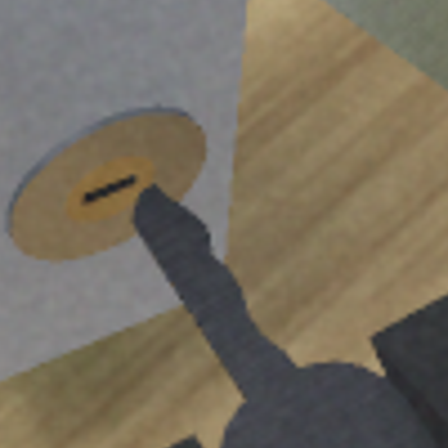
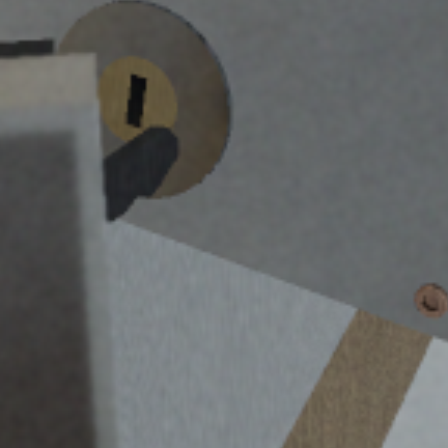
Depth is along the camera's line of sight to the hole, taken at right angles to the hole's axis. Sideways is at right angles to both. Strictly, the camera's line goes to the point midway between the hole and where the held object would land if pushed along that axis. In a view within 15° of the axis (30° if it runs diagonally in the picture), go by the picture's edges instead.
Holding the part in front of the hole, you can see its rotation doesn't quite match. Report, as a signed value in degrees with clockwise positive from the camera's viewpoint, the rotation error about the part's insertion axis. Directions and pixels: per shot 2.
-11 degrees

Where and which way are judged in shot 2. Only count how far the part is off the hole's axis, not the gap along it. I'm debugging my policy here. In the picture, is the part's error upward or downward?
Downward

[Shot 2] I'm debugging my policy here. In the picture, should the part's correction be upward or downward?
Upward

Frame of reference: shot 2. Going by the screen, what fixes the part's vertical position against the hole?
Bring it higher

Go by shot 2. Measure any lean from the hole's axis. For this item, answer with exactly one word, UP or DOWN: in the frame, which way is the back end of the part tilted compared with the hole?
DOWN

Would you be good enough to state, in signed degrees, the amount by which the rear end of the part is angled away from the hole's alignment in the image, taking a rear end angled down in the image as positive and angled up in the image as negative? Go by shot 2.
+2°

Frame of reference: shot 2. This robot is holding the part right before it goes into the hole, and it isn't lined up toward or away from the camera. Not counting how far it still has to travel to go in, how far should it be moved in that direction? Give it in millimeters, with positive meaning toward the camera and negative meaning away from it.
-7.5 mm

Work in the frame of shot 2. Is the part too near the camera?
Yes
